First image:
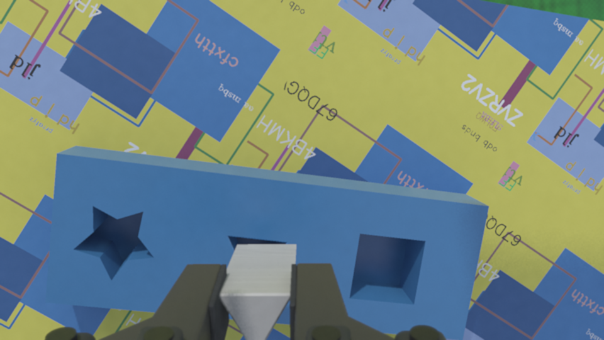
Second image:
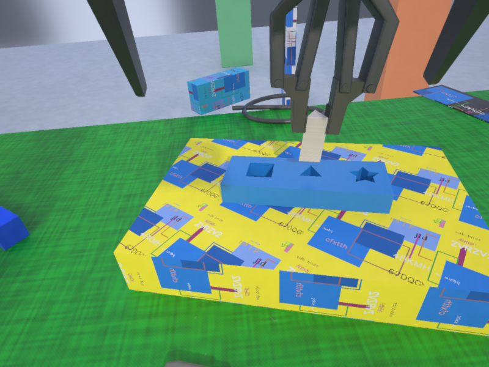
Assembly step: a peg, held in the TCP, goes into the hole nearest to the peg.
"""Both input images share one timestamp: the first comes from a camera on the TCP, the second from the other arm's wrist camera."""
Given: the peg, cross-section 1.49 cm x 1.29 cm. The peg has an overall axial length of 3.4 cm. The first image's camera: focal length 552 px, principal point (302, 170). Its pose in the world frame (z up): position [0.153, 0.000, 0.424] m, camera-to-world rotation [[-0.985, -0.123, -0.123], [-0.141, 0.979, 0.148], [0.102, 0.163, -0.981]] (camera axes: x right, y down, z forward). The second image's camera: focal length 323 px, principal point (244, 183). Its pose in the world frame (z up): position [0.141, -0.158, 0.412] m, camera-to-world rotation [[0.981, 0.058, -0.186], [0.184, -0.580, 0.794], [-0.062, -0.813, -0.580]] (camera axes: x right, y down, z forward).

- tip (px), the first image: (267, 260)
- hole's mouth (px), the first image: (255, 255)
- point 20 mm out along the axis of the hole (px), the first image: (257, 281)
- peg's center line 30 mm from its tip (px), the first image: (257, 306)
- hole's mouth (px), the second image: (310, 172)
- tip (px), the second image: (308, 158)
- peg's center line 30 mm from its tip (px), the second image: (315, 120)
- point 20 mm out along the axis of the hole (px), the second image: (312, 148)
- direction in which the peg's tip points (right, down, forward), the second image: [-0.04, 0.80, 0.60]
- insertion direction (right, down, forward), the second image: [0.06, 0.81, 0.58]
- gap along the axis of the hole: 13.8 mm
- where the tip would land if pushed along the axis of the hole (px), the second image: (307, 174)
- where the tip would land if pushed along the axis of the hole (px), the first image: (265, 244)

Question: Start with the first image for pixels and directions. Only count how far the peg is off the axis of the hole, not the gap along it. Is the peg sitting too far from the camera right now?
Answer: No

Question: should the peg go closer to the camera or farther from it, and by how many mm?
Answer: farther from the camera, 3.1 mm

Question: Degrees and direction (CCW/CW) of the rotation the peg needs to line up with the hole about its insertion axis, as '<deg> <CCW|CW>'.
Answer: 9 CW

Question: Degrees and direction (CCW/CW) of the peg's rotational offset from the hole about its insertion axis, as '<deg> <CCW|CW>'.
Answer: 9 CCW

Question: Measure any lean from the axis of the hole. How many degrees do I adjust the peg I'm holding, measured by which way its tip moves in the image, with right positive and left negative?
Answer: -6°

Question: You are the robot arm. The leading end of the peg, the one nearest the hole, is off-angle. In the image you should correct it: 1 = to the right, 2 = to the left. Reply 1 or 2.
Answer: 2

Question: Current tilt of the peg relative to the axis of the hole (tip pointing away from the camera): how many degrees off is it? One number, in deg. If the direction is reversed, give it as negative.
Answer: 1
